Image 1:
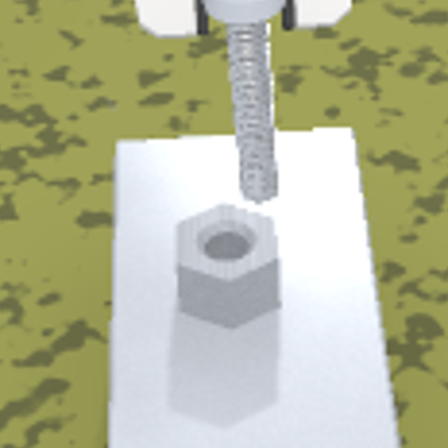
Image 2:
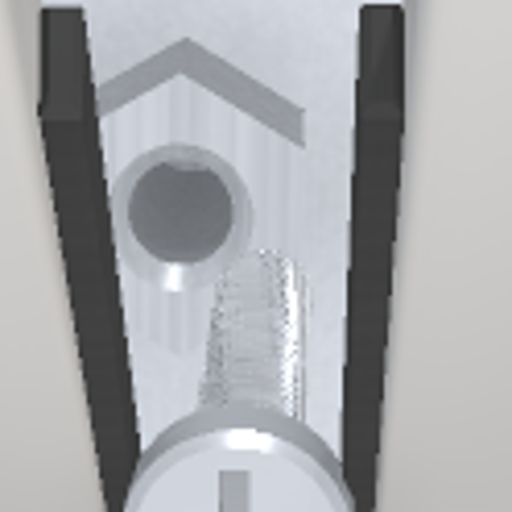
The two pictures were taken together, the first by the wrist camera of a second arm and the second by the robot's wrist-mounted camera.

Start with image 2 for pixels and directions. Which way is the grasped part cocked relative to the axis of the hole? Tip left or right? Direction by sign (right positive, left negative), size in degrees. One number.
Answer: 1
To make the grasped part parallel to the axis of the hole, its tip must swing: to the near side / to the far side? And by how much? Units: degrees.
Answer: 1° to the far side
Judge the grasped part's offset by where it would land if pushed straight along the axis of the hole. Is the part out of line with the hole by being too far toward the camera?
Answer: No
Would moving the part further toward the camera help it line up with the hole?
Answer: Yes
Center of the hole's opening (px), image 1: (226, 240)
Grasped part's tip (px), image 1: (260, 192)
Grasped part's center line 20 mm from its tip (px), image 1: (251, 86)
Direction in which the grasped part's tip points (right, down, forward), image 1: [0.07, 0.77, 0.63]
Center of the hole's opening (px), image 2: (179, 218)
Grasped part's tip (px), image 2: (263, 295)
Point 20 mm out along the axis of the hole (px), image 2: (168, 313)
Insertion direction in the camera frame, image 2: [0.00, -0.49, 0.87]
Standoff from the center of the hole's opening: 10.8 mm
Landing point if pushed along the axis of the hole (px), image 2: (264, 244)
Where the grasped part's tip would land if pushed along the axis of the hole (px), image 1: (262, 245)
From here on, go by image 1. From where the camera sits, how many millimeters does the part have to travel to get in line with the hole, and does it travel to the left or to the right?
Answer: 5.5 mm, to the left
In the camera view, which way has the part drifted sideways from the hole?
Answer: To the right
